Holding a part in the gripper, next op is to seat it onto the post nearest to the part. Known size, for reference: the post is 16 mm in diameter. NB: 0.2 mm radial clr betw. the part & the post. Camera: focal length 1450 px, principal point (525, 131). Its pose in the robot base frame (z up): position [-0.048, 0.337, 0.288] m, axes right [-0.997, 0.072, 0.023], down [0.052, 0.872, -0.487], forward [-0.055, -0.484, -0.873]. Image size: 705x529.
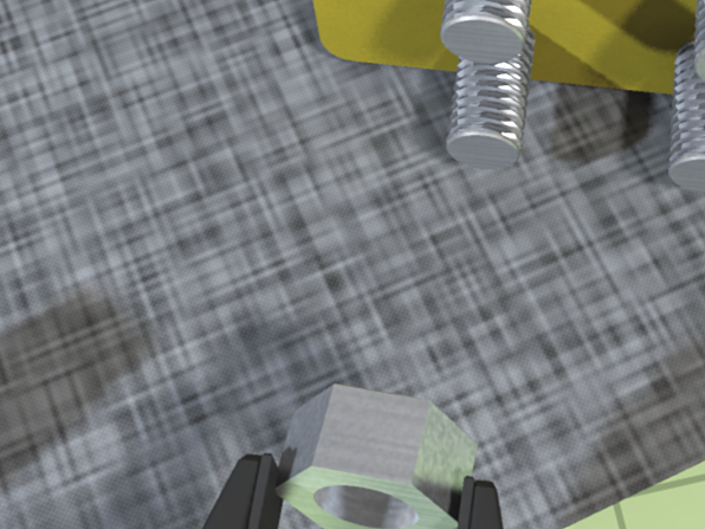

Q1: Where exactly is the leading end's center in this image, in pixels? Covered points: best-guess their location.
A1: (385, 426)
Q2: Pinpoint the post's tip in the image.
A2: (482, 42)
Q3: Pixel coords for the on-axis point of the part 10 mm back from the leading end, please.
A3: (371, 485)
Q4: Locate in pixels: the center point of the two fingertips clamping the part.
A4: (372, 479)
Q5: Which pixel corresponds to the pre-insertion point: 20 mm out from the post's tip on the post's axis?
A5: (468, 138)
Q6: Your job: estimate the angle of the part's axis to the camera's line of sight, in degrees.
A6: 67 degrees
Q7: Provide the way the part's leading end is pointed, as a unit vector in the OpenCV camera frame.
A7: [0.17, -0.80, 0.58]
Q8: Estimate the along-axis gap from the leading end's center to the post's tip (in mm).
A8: 71.9 mm
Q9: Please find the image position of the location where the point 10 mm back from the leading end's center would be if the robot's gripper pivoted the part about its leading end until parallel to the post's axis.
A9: (375, 488)
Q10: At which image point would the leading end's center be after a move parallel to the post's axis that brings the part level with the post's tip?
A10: (447, 44)
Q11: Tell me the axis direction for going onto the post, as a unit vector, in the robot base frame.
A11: [-0.18, -0.98, 0.00]
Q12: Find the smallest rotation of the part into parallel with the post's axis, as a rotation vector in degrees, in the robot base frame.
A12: [-6, 1, 4]
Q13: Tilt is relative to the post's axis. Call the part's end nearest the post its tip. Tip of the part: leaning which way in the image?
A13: Right
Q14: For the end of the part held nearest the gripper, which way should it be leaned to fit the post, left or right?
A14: right
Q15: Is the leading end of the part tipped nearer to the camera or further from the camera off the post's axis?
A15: further
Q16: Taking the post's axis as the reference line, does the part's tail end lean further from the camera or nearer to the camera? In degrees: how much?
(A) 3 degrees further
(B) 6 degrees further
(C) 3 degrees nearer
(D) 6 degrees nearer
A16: D
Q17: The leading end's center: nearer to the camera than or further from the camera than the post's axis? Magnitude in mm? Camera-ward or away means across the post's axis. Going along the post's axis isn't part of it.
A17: further, 2.5 mm
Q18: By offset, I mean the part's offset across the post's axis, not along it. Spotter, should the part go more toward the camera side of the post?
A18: Yes
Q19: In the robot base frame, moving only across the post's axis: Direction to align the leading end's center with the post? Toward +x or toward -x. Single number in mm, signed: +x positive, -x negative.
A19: -6.4
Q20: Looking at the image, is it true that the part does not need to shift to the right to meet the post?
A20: No
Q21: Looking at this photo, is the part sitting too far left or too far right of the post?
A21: It's sitting too far left.
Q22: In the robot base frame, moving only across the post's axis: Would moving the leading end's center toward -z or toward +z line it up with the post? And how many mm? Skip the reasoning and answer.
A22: +z, 1.9 mm
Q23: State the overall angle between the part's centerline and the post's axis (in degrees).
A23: 8 degrees
